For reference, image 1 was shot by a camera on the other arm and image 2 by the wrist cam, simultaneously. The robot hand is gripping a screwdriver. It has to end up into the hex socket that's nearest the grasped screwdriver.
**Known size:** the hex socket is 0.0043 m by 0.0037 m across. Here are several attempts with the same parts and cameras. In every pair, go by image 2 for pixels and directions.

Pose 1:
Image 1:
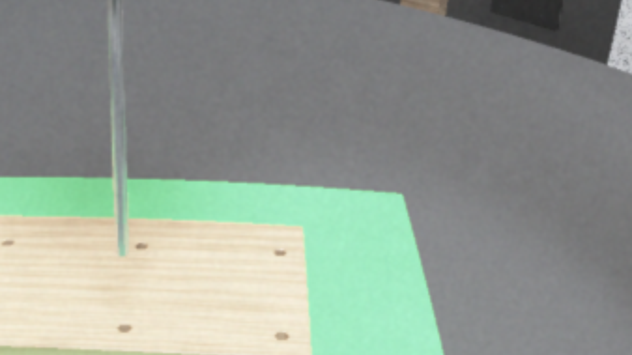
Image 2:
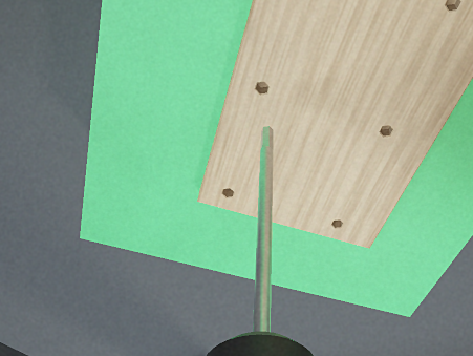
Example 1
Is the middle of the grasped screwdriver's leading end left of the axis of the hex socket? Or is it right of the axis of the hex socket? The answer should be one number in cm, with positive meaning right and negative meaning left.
0.27
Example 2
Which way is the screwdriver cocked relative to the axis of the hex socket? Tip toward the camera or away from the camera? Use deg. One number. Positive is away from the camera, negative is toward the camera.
0
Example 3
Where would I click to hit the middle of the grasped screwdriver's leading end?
(267,130)
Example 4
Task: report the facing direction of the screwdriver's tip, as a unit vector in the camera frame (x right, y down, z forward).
[-0.07, -0.74, 0.67]
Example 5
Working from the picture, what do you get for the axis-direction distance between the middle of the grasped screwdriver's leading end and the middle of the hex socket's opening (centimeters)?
2.20 cm

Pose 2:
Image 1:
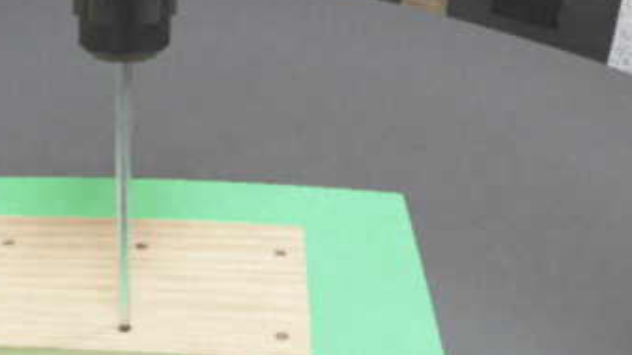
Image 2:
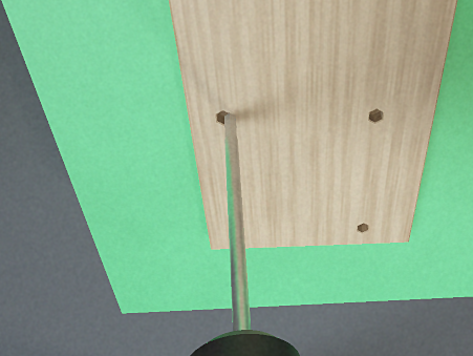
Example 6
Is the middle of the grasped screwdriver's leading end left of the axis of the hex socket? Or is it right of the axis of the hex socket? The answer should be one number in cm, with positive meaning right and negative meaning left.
0.16
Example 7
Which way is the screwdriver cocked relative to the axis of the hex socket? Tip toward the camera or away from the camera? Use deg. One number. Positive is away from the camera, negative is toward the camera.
-1
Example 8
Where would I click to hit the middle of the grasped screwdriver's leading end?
(230,118)
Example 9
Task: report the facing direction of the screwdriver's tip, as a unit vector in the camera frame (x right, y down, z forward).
[-0.16, -0.76, 0.63]
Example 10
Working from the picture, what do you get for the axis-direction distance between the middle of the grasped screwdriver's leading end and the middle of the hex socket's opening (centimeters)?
0.02 cm
